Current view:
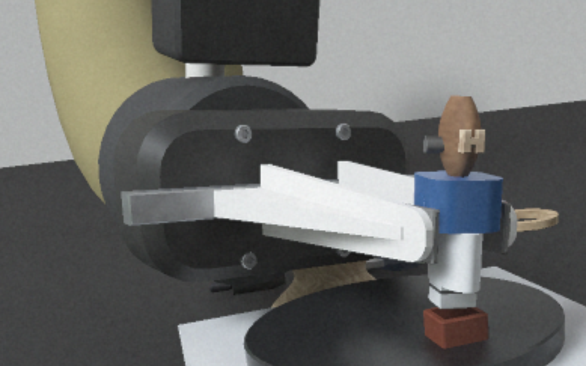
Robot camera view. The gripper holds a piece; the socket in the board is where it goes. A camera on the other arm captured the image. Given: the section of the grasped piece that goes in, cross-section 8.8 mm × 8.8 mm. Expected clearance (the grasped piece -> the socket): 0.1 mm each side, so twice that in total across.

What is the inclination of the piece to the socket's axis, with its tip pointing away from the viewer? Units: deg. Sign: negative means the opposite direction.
-3

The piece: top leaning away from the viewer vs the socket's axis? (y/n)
Yes

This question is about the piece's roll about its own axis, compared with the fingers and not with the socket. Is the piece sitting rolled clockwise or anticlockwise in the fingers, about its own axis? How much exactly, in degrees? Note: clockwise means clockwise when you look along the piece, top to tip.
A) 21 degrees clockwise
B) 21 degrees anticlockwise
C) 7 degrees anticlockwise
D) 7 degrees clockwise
A

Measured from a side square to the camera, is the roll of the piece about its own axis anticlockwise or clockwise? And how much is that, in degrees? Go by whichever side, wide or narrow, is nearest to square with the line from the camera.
Anticlockwise, 20 degrees

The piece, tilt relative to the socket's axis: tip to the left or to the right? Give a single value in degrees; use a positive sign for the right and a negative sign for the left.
-6

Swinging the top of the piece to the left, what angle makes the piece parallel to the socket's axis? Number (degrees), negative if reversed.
+6
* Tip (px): (452, 303)
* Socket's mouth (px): (454, 311)
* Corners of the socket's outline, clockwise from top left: (430, 310), (464, 303), (480, 312), (445, 319)
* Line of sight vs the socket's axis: 72 degrees
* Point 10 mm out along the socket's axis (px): (452, 271)
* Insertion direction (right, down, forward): [0.09, 0.93, 0.35]
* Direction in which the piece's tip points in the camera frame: [-0.01, 0.95, 0.32]
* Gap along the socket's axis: 2.6 mm
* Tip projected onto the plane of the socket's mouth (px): (452, 314)
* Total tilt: 7 degrees
